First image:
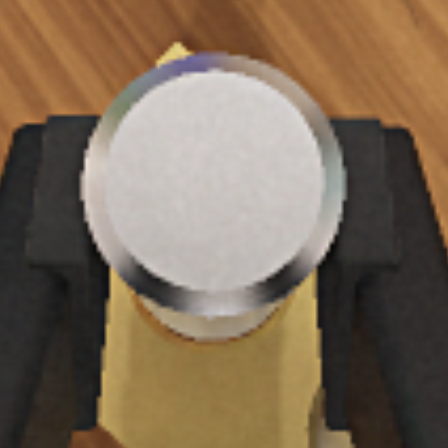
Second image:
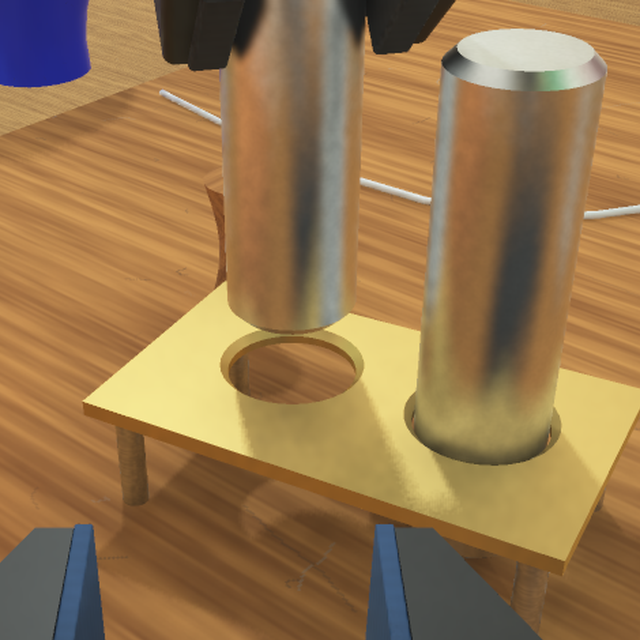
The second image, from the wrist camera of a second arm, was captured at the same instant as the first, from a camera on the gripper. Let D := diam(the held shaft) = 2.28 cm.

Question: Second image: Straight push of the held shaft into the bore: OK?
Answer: Yes. It's lined up and straight, so guide it straight in.
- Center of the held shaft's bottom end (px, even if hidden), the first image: (212, 258)
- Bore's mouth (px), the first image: (212, 263)
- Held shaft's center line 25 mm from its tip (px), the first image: (212, 243)
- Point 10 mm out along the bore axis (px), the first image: (213, 259)
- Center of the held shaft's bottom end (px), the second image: (291, 307)
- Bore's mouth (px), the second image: (291, 363)
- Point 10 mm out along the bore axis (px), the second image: (291, 316)
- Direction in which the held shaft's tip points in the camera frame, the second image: [0.02, 0.83, 0.55]
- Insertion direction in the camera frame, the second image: [0.02, 0.83, 0.56]
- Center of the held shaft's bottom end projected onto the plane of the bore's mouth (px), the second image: (291, 363)
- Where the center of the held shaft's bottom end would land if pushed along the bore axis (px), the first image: (212, 263)
